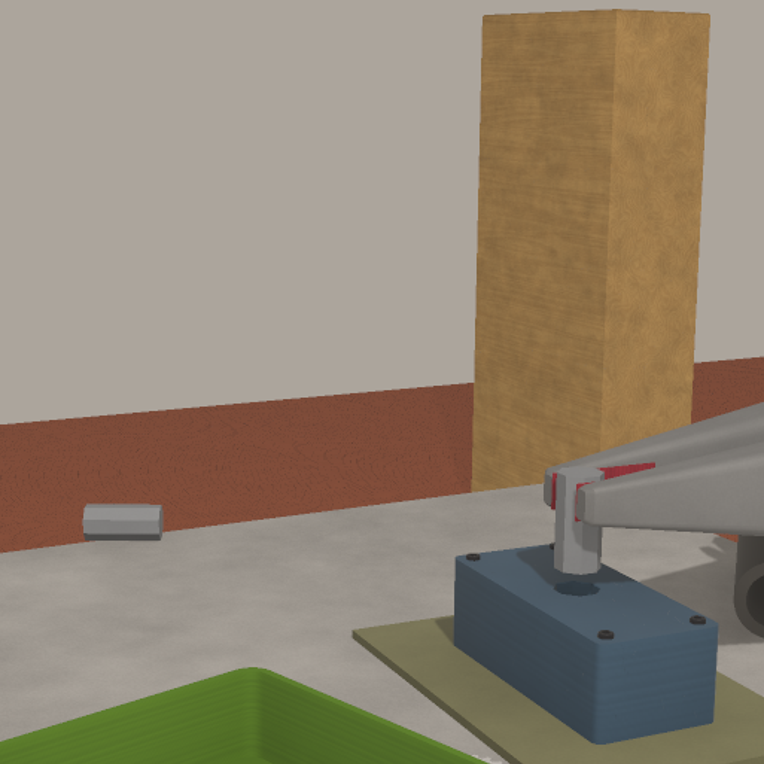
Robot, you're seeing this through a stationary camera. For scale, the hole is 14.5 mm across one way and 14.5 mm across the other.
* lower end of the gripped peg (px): (577, 567)
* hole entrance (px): (576, 588)
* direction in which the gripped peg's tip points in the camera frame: [-0.02, 0.98, 0.18]
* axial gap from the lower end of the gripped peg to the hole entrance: 7.1 mm
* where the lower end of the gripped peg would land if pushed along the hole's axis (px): (576, 588)
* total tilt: 0.0°
